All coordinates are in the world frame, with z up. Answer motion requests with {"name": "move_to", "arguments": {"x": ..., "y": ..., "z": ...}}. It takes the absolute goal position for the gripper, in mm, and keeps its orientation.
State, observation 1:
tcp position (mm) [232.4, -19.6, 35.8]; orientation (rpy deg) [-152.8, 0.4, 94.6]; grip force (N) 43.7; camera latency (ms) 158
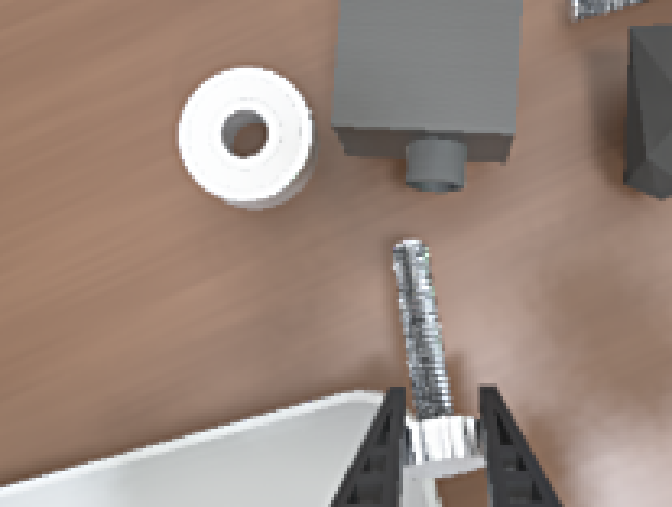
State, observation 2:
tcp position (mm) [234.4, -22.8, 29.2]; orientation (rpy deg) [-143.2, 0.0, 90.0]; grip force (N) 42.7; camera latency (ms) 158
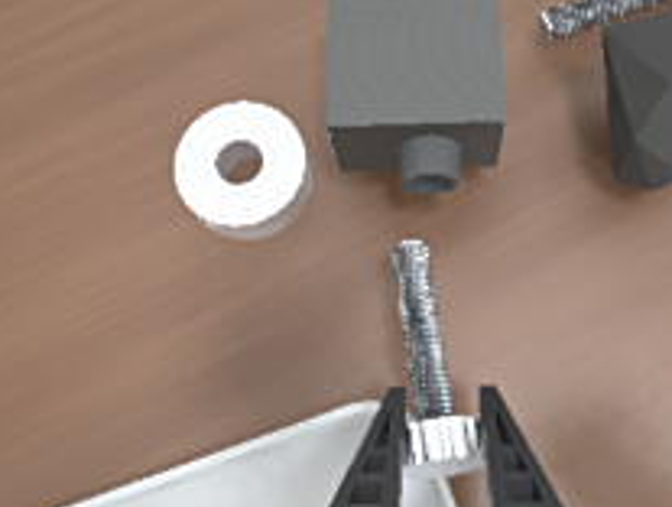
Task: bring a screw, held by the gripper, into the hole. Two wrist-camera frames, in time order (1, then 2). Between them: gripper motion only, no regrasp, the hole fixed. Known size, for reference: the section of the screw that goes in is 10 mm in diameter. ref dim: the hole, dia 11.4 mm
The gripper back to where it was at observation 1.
{"name": "move_to", "arguments": {"x": 232.4, "y": -19.6, "z": 35.8}}
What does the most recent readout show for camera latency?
158 ms
